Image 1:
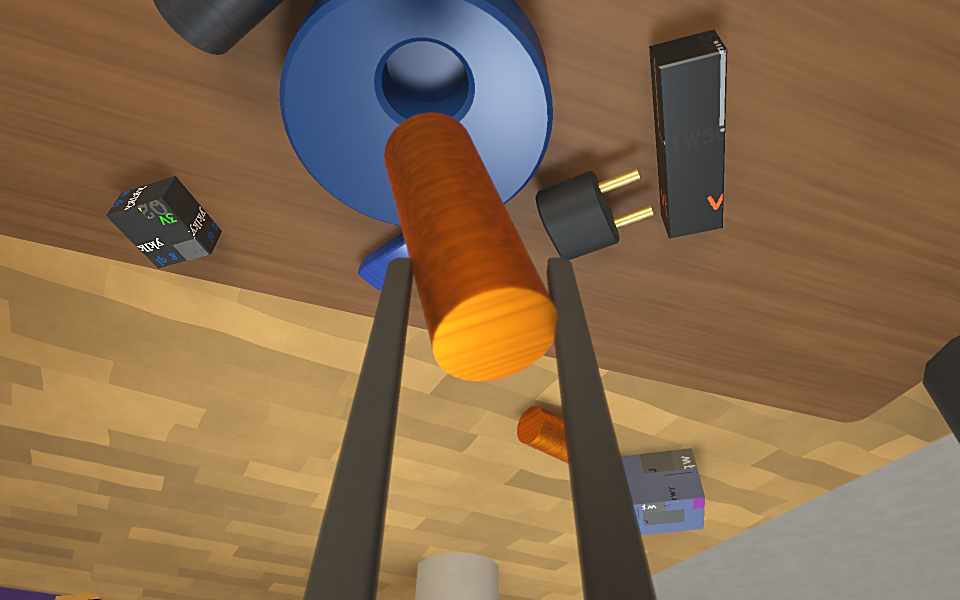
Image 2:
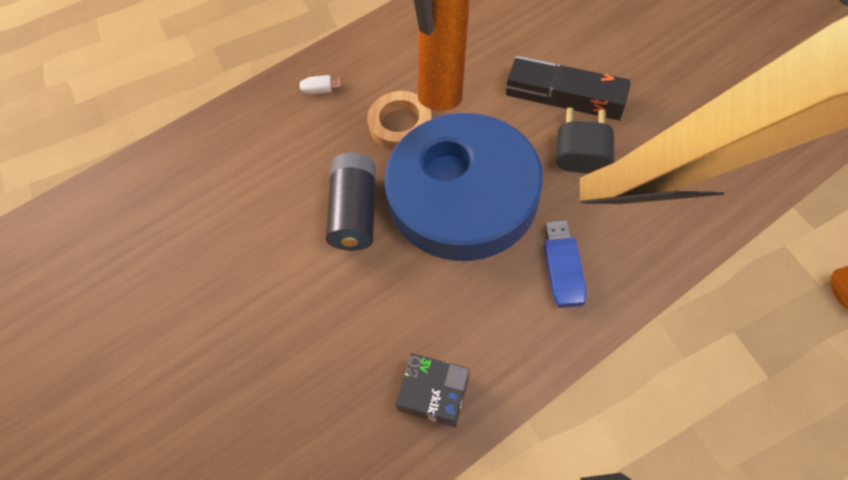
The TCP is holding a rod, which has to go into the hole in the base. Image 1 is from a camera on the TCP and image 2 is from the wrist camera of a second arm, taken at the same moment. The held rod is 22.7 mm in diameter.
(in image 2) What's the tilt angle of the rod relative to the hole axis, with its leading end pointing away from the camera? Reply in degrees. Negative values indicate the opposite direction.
-13

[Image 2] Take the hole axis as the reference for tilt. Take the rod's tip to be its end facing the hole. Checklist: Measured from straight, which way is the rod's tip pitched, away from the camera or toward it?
The tip is pitched 13° toward the camera.

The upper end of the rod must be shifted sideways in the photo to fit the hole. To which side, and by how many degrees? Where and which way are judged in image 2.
Left, 5°

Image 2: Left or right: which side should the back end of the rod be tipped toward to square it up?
Left

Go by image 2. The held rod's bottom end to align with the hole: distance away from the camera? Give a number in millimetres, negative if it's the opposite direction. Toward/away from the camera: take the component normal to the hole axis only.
-6
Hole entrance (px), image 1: (424, 88)
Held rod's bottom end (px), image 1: (429, 155)
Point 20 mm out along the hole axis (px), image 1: (420, 121)
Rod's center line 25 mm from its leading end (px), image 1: (449, 209)
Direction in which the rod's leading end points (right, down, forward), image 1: [-0.24, -0.66, 0.71]
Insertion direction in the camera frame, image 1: [0.00, -0.73, 0.69]
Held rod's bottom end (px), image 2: (439, 97)
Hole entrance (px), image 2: (446, 158)
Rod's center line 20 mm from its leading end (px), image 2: (441, 62)
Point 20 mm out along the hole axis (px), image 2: (444, 136)
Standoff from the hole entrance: 45 mm
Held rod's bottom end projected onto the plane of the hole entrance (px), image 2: (443, 149)
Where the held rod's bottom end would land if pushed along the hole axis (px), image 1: (437, 73)

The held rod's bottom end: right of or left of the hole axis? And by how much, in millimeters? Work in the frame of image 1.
3 mm right

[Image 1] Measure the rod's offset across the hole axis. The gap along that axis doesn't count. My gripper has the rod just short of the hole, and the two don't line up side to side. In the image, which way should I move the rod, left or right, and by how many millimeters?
Left, 3 mm
